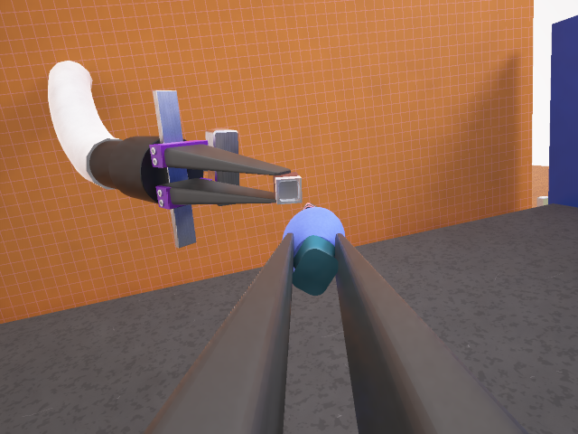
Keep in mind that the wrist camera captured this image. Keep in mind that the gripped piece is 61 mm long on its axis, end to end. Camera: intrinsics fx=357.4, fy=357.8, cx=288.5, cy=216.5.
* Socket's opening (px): [289, 191]
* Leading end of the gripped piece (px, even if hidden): [311, 215]
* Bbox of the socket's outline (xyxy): [278, 180, 299, 202]
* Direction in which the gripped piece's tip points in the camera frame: [0.04, -0.28, 0.96]
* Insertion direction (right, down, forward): [-0.12, -0.28, 0.95]
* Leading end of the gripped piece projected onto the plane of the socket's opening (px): [299, 197]
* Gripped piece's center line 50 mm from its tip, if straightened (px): [338, 256]
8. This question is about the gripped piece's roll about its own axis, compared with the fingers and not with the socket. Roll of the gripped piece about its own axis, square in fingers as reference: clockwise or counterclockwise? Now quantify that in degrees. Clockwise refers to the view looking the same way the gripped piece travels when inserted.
Clockwise, 29°
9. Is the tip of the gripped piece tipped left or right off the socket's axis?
Right
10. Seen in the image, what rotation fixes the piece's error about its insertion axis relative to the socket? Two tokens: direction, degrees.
anticlockwise 31
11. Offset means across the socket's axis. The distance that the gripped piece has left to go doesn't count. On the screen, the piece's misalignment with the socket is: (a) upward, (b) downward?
(b) downward
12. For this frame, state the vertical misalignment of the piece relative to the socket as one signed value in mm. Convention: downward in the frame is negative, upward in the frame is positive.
-3.7 mm
